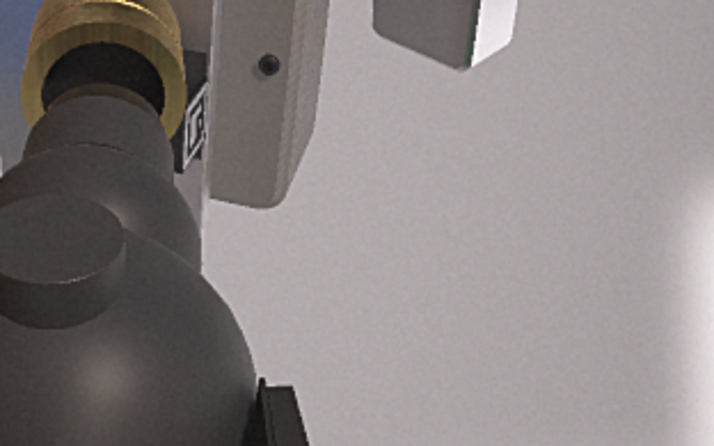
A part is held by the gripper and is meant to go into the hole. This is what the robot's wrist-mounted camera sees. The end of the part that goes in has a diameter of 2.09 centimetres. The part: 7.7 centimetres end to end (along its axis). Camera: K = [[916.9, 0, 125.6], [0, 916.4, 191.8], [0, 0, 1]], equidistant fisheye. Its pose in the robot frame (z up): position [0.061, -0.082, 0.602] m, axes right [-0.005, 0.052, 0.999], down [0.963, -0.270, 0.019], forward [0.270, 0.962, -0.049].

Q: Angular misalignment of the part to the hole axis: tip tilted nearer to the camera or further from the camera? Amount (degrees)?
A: 0 deg
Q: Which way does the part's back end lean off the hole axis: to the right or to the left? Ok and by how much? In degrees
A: 3 deg left
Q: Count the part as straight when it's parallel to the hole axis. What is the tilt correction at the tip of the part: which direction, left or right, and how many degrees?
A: Left, 3°
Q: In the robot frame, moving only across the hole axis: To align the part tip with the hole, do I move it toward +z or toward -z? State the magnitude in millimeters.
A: 0 mm
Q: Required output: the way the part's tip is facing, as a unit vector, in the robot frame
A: [-0.32, 0.95, 0.00]
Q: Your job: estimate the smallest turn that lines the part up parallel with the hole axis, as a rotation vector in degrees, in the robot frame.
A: [-3, -1, 0]
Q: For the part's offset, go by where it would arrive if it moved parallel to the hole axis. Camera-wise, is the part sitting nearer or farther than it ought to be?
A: farther
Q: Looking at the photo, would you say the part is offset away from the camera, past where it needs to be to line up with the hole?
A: Yes
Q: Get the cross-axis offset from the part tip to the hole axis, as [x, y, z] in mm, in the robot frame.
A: [-2.7, -0.9, 0.1]
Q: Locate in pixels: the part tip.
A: [102, 136]
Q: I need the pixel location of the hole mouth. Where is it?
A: [103, 97]
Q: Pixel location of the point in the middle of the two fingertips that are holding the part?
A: [52, 428]
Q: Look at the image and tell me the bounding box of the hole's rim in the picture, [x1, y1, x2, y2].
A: [41, 42, 164, 149]
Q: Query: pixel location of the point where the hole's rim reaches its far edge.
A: [101, 150]
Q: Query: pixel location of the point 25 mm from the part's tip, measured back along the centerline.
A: [89, 226]
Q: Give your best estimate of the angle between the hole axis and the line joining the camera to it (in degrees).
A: 29
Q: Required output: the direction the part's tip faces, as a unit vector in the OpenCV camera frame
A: [0.05, -0.56, 0.82]
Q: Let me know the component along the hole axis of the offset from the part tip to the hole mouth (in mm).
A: 8
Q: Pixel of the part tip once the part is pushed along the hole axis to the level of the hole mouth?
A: [103, 112]
